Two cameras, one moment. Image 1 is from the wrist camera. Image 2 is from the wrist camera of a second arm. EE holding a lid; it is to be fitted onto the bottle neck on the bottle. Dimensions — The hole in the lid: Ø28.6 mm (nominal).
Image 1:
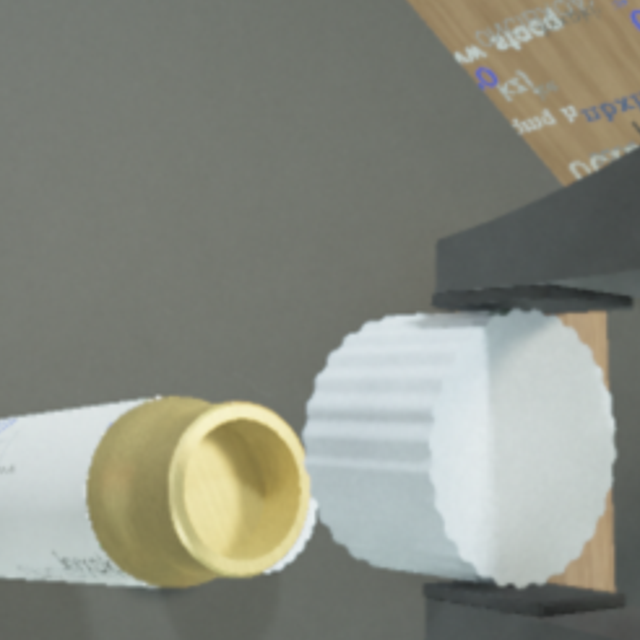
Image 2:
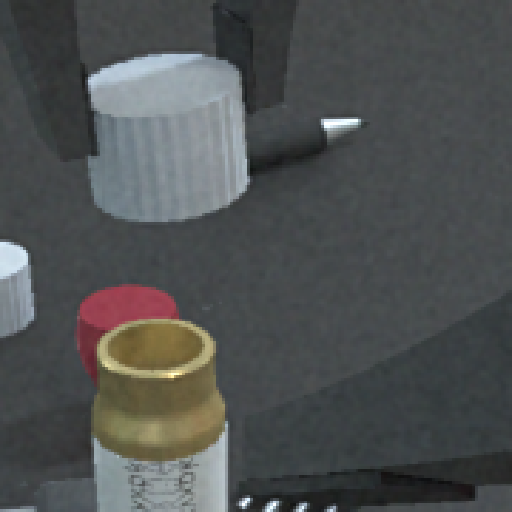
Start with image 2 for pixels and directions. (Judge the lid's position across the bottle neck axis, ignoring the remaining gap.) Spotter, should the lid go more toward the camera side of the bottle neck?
Yes
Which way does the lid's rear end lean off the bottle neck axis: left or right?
left
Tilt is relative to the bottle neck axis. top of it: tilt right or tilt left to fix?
right
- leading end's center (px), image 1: [401, 442]
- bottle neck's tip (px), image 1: [245, 488]
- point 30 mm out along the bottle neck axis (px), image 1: [378, 483]
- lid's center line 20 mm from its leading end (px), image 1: [516, 447]
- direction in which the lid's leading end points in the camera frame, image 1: [-0.67, -0.01, 0.75]
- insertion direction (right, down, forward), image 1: [-0.67, 0.07, 0.74]
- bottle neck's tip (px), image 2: [155, 346]
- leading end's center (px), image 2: [170, 186]
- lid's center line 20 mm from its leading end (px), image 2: [159, 93]
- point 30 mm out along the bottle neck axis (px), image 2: [150, 219]
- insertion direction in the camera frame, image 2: [0.03, 0.78, 0.62]
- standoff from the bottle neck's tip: 36 mm
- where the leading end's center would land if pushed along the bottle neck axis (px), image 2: [175, 339]
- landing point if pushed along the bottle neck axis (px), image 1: [238, 454]
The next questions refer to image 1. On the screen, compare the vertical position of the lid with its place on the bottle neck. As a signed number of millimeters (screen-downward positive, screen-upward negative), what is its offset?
-5 mm
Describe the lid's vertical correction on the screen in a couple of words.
Move it down
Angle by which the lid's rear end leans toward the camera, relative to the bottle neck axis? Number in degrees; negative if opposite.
0
